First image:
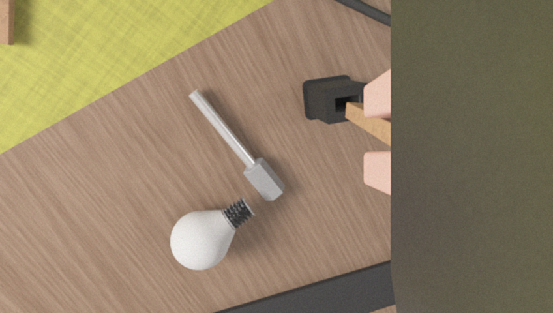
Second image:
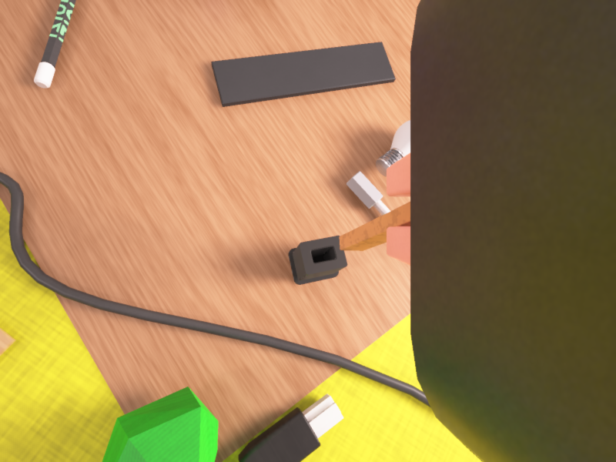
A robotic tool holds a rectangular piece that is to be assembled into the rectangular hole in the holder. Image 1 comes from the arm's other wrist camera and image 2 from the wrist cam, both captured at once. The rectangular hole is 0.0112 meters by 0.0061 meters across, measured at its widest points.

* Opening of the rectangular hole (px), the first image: (347, 103)
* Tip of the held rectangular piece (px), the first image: (360, 110)
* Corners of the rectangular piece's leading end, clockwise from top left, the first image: (346, 102), (375, 103), (373, 119), (345, 118)
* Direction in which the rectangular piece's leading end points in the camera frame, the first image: [-0.05, -0.23, 0.97]
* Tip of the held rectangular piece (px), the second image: (351, 243)
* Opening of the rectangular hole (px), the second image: (323, 254)
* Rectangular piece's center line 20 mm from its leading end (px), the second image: (377, 232)
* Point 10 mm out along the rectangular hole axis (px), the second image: (328, 250)
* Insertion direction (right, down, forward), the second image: [-0.18, 0.25, 0.95]
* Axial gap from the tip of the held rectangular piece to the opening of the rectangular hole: 25.6 mm
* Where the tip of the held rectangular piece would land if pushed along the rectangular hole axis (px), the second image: (335, 255)
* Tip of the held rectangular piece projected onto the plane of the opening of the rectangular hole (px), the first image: (334, 102)
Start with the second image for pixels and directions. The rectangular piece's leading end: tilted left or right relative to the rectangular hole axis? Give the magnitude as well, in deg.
11° left
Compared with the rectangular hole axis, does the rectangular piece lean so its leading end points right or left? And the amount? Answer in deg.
11° left
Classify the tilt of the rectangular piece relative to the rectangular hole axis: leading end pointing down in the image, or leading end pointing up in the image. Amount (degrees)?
0°
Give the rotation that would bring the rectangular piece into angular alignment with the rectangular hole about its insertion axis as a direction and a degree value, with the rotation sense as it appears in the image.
anticlockwise 10 deg
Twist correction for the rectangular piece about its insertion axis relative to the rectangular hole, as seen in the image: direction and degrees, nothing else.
counterclockwise 10°
